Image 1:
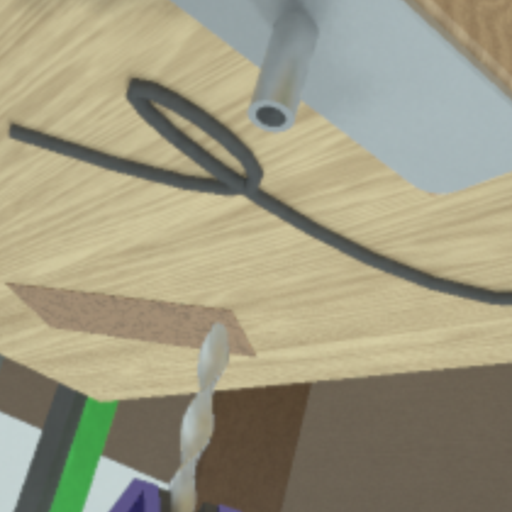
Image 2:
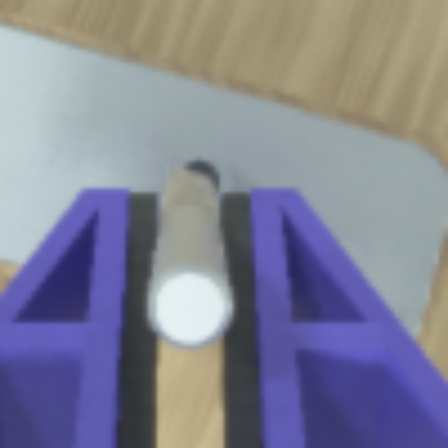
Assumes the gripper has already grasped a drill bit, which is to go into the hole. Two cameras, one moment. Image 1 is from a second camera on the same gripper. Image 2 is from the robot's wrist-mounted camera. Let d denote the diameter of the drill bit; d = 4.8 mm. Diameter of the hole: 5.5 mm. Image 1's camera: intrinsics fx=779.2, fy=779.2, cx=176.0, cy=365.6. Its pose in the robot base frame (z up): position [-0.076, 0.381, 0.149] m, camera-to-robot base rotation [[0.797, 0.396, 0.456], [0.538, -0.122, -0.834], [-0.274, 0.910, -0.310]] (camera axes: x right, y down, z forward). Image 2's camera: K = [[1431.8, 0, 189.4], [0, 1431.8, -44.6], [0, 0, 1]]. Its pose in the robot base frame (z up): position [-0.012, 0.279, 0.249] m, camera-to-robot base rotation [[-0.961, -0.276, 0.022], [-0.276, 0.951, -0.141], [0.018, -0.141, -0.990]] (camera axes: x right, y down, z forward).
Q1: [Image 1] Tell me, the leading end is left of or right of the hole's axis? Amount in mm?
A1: Right, 1.9 mm
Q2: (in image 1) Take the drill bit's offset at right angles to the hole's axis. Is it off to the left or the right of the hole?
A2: right
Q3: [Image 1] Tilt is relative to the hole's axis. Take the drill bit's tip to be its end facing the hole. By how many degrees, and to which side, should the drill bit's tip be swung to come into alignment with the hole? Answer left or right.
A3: 2 degrees, right
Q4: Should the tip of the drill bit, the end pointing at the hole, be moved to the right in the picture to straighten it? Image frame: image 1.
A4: Yes
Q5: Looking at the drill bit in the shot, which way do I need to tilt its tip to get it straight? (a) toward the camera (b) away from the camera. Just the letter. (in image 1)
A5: a
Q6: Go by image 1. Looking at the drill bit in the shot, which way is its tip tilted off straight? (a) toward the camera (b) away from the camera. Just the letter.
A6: b
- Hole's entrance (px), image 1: x=270, y=116
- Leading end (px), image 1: x=220, y=330
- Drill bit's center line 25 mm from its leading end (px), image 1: x=185, y=478
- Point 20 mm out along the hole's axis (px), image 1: x=242, y=213
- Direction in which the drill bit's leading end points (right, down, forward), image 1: [0.23, -0.89, 0.39]
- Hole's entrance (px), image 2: x=199, y=181
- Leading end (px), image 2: x=189, y=187
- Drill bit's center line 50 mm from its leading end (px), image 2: x=189, y=270
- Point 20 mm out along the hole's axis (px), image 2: x=203, y=184
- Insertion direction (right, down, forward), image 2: [-0.02, 0.14, 0.99]
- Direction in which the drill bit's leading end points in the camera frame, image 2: [0.00, 0.05, 1.00]
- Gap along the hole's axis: 41.2 mm
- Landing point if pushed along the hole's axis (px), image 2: x=184, y=181
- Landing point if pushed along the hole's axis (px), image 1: x=280, y=121
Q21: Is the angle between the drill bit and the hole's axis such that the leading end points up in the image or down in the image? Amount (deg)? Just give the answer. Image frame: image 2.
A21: Up, 5°
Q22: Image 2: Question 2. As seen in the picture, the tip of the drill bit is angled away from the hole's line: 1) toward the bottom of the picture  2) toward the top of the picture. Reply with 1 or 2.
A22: 2
